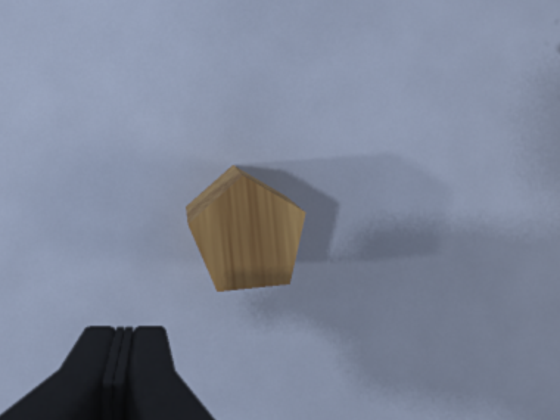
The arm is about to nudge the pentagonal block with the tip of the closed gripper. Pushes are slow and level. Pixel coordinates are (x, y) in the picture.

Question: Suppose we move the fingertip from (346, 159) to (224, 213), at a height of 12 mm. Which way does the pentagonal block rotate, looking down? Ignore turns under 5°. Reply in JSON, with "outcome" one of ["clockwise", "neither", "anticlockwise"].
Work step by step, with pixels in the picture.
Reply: In the picture, it goes mostly left.
The center of mass is at (242, 227).
The push's line passes above the center of mass.
Pushing left, above the center of mass, turns it counterclockwise.
Answer: {"outcome": "anticlockwise"}
